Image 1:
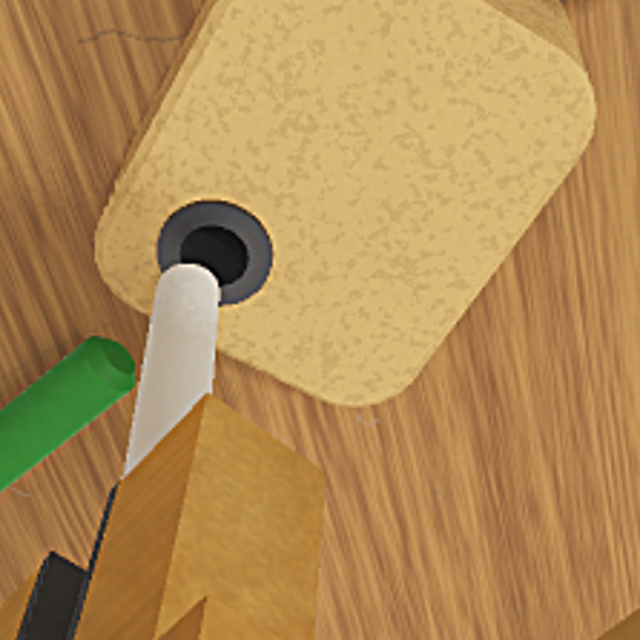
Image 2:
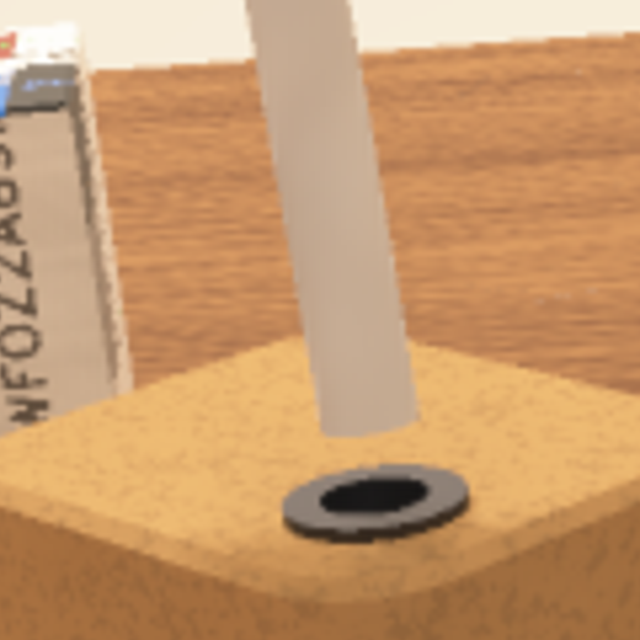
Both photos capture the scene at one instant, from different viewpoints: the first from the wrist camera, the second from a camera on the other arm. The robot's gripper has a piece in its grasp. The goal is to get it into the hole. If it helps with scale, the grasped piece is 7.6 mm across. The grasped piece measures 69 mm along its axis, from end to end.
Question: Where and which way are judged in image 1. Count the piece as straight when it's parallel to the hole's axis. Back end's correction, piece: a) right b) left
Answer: b

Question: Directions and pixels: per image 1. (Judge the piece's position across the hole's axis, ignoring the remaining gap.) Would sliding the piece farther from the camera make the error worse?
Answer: Yes

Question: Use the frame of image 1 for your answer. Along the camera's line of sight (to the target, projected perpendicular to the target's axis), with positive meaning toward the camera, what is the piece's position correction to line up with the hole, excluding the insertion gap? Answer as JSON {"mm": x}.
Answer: {"mm": 2}

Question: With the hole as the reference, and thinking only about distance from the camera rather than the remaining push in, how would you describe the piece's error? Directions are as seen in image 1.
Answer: Further from the camera than the target

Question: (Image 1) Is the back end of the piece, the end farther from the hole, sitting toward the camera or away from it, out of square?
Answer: Toward the camera

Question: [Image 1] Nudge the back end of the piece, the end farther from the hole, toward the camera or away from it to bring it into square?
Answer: Away from it

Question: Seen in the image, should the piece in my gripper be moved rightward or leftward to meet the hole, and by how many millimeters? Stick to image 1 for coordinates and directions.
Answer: Rightward, 2 mm

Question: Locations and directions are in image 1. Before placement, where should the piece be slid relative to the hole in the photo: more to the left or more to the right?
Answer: It should be slid more to the right.

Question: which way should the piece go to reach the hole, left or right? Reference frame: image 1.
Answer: right
